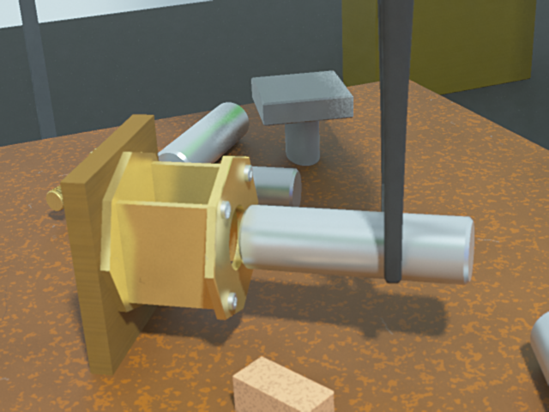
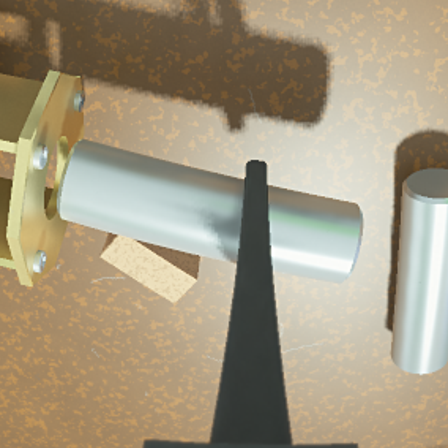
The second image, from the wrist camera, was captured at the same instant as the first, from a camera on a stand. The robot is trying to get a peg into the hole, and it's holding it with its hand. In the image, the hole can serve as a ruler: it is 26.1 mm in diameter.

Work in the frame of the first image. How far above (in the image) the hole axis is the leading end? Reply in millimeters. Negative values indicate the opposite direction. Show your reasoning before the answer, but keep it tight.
Leading end at (248, 236), hole at (238, 237)
Gap along the axis ≈ 3.9 mm
Pushed straight in, it lands at (238, 235)
Its miss has a component of 1.2 px up in the image
Scale that way ≈ 2.51 px/mm
Offset = 1.2 / 2.51 = 0.5 mm
So: +0.5

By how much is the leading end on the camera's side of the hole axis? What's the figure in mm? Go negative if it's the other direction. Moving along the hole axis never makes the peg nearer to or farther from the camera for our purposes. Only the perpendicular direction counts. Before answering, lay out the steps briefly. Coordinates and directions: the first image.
The first image: leading end at (248, 236), hole at (238, 237)
The second image: leading end at (69, 177), hole at (56, 177)
Let g be the gap along the axis, d the offset away from the first image's camera, and s the offset downward in the first image
s ≈ -0.5 mm
In the first image it looks 4.0 mm out along the axis: 0.97 g + 0.26 d = 4.0
In the second image it looks -0.8 mm across the axis (down is positive): -1.0 d - 0.06 s = -0.8
Solving: g = 3.9 mm, d = 0.8 mm
So: -0.8

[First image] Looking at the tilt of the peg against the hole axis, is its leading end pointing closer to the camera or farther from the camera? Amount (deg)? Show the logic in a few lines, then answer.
If it were straight, the peg would be seen about 76° from end-on
It's seen about 71° from end-on
Its tail end leans 76 - 71 = 5° closer to the camera, so its leading end points farther from the camera
So: Farther, 5°
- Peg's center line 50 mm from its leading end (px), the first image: (371, 244)
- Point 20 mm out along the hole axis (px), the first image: (287, 240)
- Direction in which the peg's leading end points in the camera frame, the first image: [-0.95, -0.05, 0.29]
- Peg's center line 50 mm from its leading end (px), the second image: (230, 219)
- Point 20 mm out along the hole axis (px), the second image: (120, 190)
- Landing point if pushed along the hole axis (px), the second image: (57, 175)
